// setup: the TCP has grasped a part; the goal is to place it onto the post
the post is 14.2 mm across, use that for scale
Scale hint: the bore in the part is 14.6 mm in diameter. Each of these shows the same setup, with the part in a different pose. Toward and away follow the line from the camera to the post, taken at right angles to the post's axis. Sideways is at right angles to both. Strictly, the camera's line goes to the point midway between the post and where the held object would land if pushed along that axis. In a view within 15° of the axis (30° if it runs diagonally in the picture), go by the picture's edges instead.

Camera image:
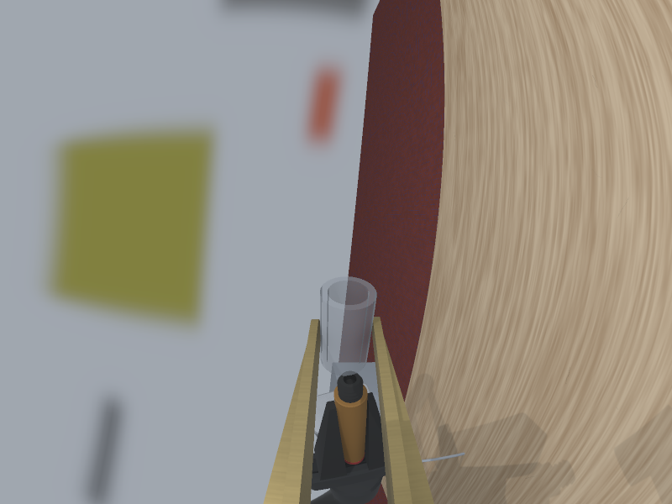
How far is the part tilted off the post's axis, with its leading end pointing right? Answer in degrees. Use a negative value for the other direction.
-5.2
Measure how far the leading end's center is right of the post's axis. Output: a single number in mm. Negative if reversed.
-2
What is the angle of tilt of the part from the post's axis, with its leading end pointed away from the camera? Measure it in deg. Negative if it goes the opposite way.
-0.2
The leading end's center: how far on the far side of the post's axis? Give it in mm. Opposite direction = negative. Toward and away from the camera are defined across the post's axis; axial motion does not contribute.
-10
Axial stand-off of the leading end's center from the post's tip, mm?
31 mm

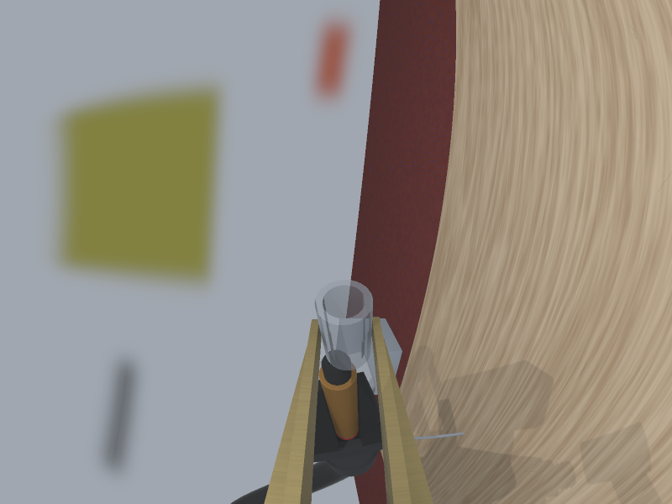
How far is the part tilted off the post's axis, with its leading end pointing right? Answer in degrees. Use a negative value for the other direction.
0.3
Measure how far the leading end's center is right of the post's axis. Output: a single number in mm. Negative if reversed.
6
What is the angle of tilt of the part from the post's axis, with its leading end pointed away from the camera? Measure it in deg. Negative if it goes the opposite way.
3.5
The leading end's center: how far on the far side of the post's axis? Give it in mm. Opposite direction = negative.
-1
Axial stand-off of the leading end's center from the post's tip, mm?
8 mm

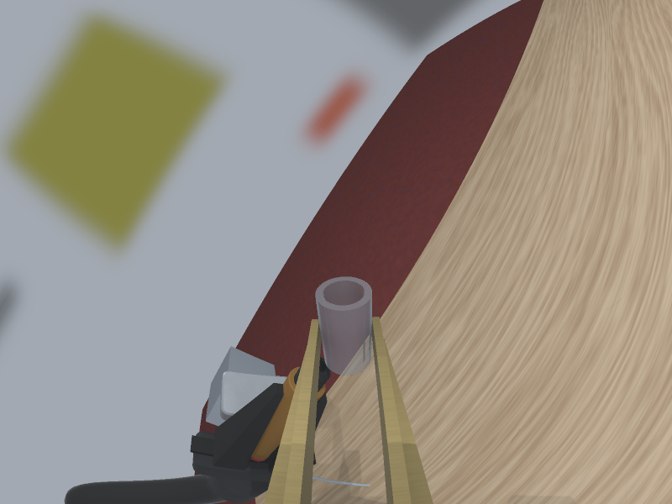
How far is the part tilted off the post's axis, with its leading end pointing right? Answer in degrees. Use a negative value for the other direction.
25.3
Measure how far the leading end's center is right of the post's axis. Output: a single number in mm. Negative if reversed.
8
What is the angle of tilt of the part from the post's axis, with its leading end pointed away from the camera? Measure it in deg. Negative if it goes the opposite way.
15.3
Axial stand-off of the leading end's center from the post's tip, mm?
11 mm

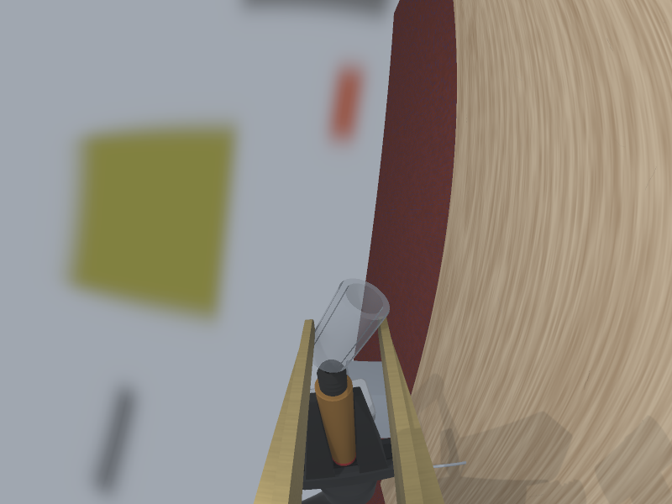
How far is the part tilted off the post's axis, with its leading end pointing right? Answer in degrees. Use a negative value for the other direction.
-25.1
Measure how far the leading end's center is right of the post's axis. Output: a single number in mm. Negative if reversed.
0
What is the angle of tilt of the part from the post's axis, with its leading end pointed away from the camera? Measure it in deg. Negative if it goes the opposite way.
8.8
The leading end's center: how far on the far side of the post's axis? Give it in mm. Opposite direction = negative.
-2
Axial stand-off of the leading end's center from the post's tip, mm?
13 mm

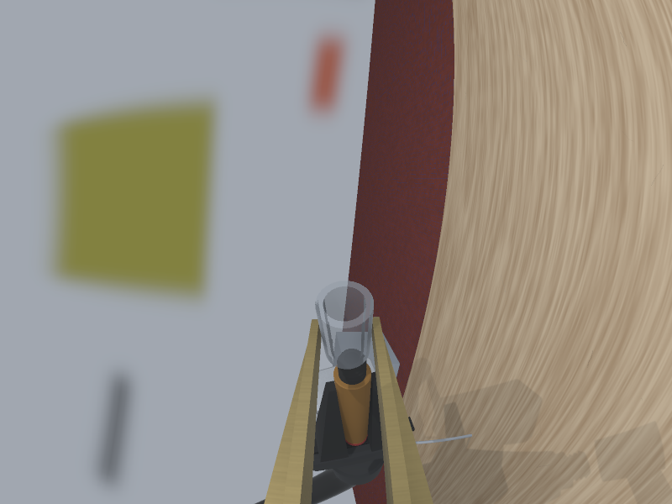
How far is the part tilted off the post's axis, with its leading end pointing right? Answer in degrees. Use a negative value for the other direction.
-0.3
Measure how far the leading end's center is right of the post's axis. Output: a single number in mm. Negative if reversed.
-2
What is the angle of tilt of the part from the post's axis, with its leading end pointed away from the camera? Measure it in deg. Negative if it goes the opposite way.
9.2
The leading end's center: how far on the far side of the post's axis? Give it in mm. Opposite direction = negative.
0
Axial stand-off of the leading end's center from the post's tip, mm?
8 mm

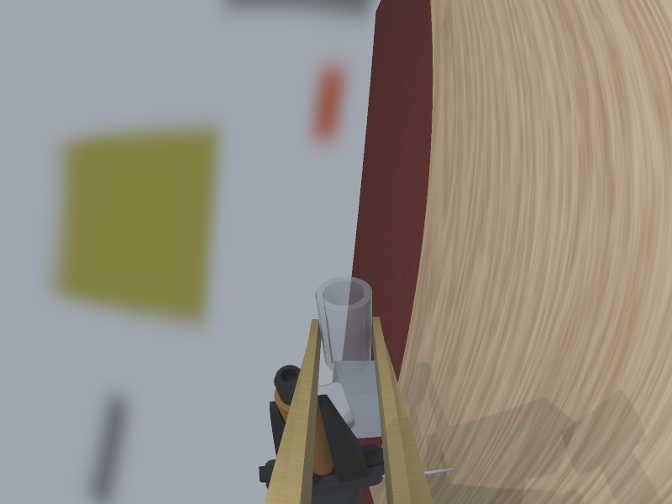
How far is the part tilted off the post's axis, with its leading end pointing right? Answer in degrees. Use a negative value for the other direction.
0.0
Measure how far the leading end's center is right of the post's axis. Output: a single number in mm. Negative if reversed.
26
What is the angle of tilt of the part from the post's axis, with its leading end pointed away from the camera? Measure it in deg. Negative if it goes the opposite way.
0.0
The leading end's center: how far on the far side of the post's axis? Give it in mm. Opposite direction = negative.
4
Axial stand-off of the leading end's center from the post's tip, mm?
0 mm

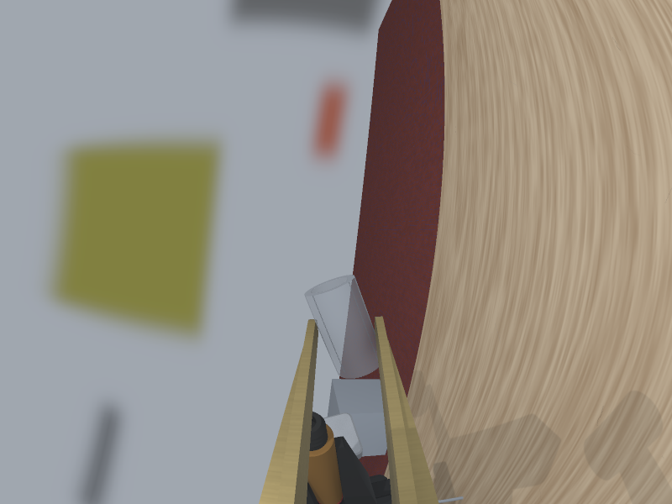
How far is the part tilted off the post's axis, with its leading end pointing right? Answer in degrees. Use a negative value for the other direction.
16.1
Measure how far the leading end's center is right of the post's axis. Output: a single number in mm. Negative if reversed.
23
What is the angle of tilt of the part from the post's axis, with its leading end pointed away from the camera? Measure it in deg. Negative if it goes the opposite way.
-20.1
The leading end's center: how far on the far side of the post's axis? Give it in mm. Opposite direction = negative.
17
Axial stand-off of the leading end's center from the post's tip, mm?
14 mm

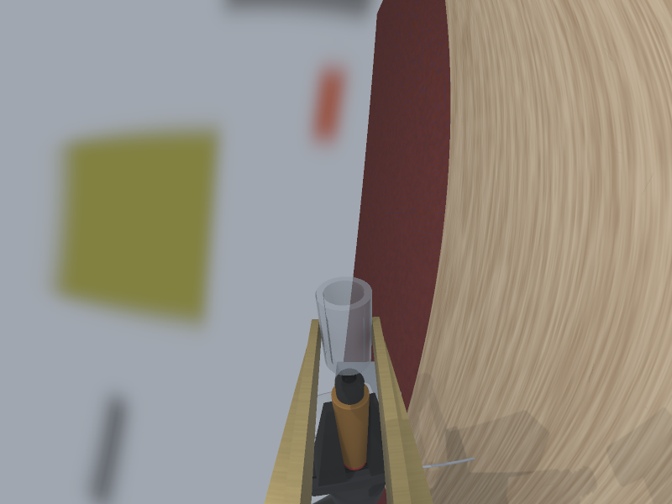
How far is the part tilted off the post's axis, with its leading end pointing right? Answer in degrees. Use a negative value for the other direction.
0.0
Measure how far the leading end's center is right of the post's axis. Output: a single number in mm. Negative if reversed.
0
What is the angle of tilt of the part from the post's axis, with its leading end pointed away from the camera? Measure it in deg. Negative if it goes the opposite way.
0.0
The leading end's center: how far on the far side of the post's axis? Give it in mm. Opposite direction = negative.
0
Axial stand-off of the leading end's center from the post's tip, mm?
15 mm
